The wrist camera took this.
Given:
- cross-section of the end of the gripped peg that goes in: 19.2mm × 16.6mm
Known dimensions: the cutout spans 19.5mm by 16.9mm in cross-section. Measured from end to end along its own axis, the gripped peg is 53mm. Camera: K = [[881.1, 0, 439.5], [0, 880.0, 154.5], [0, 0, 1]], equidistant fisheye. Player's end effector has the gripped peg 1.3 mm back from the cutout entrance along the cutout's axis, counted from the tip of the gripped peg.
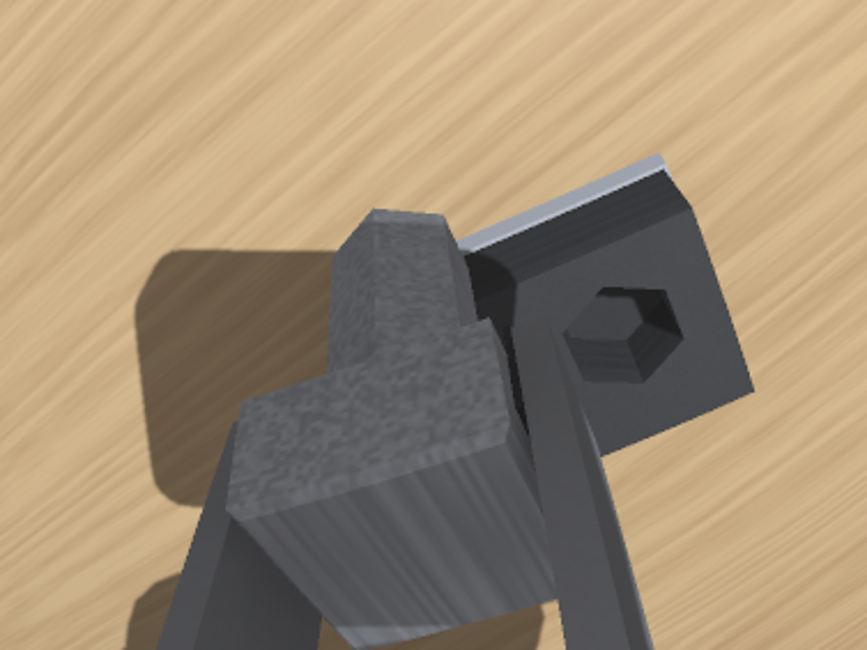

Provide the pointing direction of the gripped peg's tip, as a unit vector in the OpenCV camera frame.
[-0.07, -0.45, 0.89]

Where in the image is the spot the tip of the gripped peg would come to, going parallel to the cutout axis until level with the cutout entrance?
(400,254)

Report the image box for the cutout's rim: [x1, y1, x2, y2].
[564, 287, 681, 383]

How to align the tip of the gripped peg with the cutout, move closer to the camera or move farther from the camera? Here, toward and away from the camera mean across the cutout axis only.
Farther

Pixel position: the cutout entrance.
(624,336)

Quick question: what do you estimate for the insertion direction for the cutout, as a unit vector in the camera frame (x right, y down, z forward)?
[-0.02, -0.33, 0.94]

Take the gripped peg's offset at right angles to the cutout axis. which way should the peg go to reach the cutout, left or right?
right

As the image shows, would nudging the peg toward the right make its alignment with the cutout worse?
No

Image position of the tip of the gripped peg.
(400,258)

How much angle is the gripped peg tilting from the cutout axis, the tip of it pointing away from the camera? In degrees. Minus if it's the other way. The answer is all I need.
-8

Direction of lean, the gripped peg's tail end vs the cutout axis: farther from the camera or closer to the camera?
Farther

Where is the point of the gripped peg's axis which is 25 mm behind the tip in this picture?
(408,374)

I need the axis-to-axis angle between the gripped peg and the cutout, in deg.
8
